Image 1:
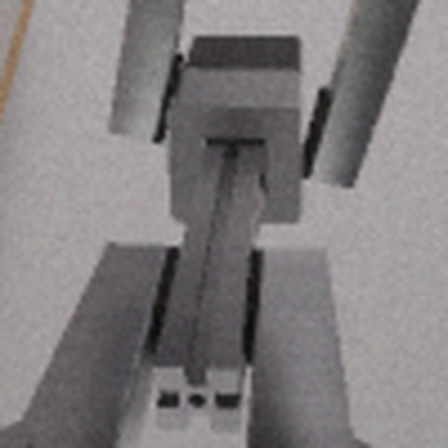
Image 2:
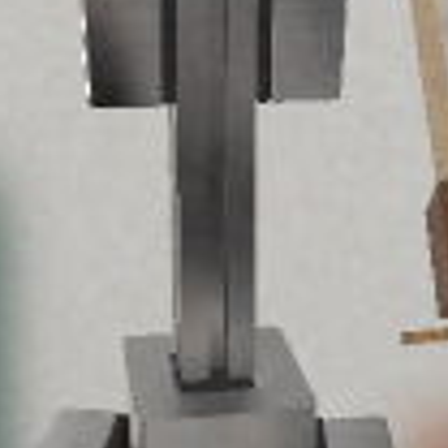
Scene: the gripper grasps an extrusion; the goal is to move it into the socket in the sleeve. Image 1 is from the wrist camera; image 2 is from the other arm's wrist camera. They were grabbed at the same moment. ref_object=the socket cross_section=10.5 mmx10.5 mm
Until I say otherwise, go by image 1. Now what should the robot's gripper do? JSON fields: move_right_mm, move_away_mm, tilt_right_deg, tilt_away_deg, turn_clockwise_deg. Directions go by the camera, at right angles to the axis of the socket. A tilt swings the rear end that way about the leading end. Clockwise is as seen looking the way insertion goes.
{"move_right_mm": 0.0, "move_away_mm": 0.0, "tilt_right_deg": 0, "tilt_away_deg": 0, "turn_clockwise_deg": 0}
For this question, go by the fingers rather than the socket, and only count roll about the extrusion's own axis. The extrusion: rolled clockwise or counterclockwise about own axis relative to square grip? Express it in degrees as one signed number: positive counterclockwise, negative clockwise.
0
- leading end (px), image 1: (234, 170)
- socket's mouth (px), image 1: (234, 166)
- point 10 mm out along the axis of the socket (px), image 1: (230, 190)
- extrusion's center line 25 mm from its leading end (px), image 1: (223, 234)
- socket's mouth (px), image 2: (213, 370)
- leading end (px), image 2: (213, 361)
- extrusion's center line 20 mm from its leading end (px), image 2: (211, 231)
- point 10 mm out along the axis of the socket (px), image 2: (212, 308)
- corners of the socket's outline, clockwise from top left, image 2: (172, 355), (243, 349), (258, 385), (181, 391)
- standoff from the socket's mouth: 1.6 mm
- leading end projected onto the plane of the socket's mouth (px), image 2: (213, 370)
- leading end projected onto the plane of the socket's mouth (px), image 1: (234, 166)
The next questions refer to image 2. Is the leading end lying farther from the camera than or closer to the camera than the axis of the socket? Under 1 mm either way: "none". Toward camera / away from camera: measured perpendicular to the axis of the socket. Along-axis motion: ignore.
none
